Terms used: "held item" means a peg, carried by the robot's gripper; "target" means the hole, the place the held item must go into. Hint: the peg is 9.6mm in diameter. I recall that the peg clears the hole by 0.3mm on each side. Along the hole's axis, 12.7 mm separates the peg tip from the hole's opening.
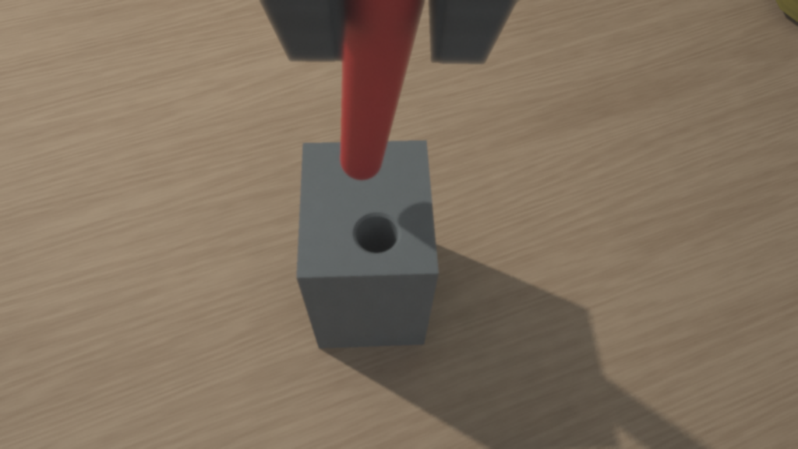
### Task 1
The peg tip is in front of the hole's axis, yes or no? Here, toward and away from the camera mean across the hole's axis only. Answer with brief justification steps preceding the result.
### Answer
Tip at (361, 160), hole at (376, 232)
Gap along the axis ≈ 12.7 mm
Pushed straight in, it lands at (362, 190)
Its miss has a component of 42.7 px away from the viewer
Scale that way ≈ 3.52 px/mm
Offset = 42.7 / 3.52 = 12.1 mm
Answer: No
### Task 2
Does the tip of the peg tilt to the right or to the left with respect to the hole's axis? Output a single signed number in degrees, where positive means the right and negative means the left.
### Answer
-4
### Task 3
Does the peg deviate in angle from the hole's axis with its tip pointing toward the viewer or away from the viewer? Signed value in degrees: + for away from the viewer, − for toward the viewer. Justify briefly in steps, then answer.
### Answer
If it were straight, the peg would be seen about 36° from end-on
It's seen about 18° from end-on
Its top leans 36 - 18 = 18° toward the viewer, so its tip points away from the viewer
Answer: 18
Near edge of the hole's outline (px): (377, 251)
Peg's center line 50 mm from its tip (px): (376, 54)
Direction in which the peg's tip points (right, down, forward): [-0.10, 0.19, 0.98]
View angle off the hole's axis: 29°
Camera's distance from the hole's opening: 13.5 cm
